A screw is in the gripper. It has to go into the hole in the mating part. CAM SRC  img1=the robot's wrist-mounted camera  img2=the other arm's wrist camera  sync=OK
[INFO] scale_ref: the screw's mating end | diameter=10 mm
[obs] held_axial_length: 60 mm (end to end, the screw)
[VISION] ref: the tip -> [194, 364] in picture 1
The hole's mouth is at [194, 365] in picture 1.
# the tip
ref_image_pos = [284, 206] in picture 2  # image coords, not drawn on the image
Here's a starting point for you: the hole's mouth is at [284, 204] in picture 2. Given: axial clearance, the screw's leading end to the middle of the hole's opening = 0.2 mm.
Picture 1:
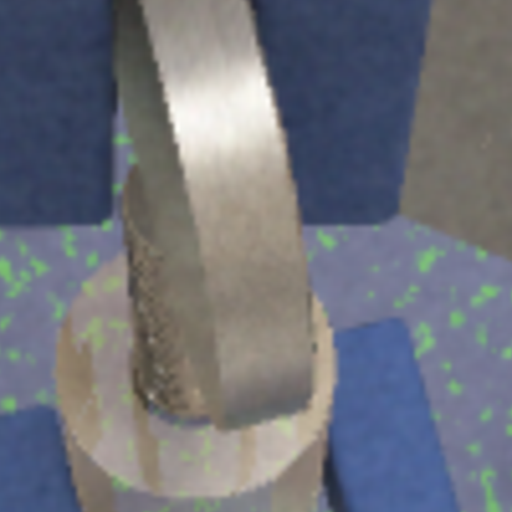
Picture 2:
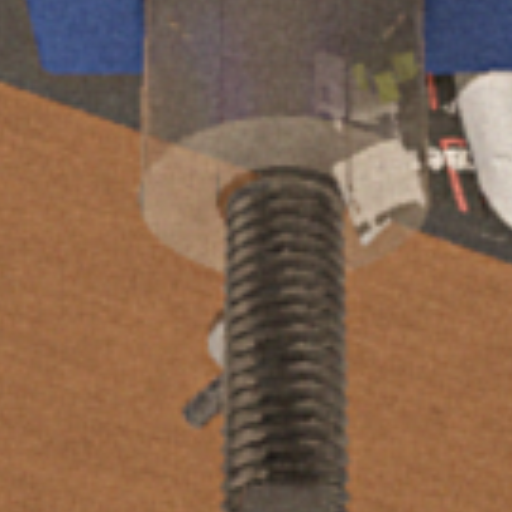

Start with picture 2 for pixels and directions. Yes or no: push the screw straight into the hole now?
Yes. It's lined up and straight, so push it straight in.
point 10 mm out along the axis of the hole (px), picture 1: [193, 316]
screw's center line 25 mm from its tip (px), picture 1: [190, 229]
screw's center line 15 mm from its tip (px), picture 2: [285, 369]
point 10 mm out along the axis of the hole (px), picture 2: [284, 311]
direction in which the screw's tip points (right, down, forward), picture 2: [0.00, -0.93, 0.36]
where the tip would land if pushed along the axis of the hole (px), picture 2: [284, 204]
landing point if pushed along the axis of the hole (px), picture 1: [194, 365]
